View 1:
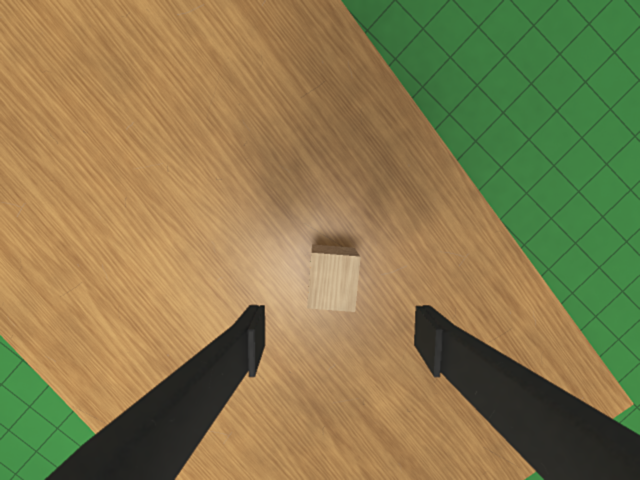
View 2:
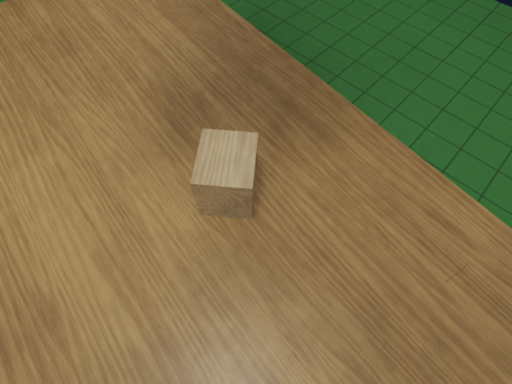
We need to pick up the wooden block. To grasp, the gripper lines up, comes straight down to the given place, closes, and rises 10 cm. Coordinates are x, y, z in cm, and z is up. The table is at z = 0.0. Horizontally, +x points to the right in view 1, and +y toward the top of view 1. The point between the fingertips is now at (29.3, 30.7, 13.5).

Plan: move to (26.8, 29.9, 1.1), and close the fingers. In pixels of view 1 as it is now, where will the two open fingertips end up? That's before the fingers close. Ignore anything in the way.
(254, 274) and (335, 274)

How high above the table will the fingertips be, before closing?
1.1 cm

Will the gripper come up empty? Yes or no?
Yes

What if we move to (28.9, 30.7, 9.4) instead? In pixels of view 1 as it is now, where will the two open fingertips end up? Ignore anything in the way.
(269, 296) and (386, 296)

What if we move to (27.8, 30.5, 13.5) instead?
(229, 328) and (378, 329)

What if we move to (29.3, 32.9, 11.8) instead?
(269, 263) and (405, 263)

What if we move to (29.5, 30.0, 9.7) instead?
(280, 310) and (399, 310)

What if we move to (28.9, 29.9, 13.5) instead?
(256, 344) and (404, 345)

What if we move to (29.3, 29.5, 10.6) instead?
(273, 326) and (398, 327)

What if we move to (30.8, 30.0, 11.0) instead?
(304, 320) and (431, 320)

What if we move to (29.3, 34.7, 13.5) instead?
(263, 225) and (417, 226)
